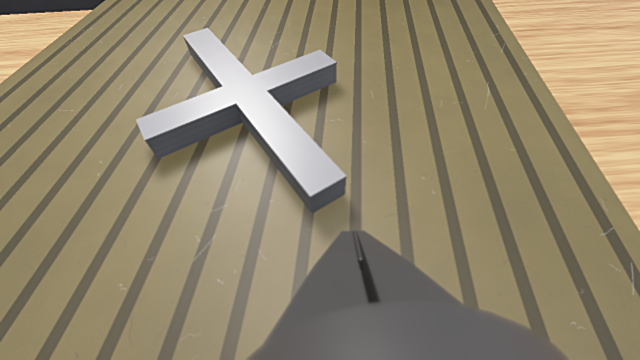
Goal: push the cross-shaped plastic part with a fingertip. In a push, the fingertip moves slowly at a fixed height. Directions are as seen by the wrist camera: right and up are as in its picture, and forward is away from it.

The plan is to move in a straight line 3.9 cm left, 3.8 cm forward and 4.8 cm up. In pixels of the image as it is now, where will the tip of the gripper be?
(271, 131)

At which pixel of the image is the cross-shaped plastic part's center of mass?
(247, 98)

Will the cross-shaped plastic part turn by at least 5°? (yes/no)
no

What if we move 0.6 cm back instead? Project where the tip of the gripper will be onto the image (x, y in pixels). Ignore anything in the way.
(354, 238)

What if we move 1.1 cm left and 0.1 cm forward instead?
(324, 235)

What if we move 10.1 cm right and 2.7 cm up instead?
(603, 168)
